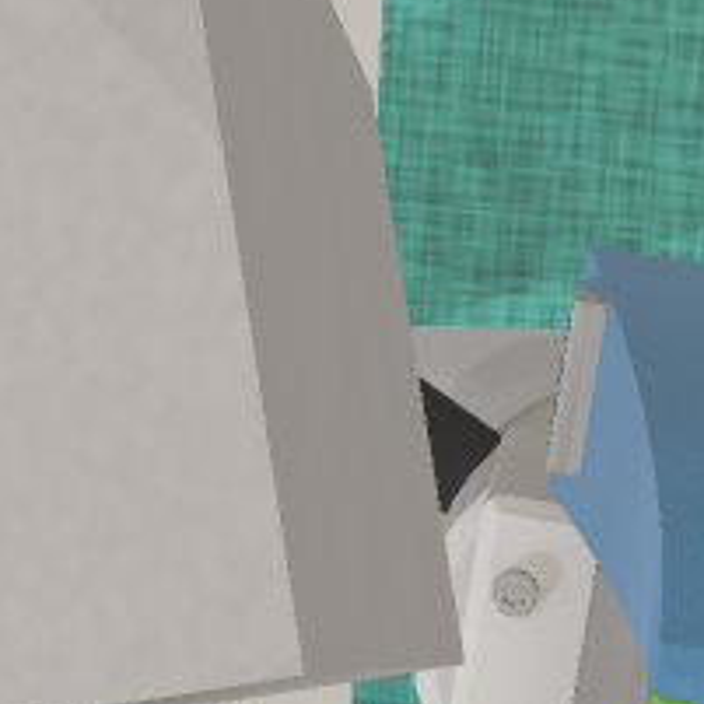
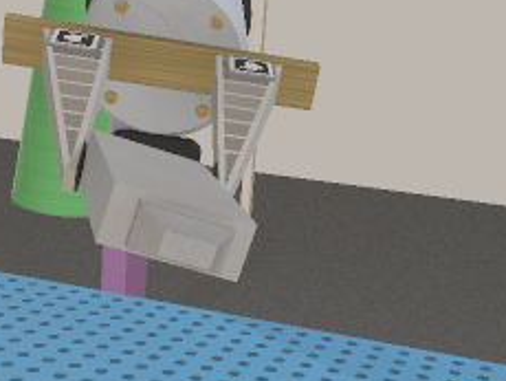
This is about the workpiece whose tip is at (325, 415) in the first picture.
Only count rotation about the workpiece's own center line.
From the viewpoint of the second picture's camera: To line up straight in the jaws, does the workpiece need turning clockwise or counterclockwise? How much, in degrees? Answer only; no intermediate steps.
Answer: counterclockwise, 10°

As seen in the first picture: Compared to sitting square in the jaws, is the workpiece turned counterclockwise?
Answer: yes

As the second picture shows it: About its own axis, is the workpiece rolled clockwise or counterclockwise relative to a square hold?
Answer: clockwise

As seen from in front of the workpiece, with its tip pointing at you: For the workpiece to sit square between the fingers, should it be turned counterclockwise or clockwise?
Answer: counterclockwise
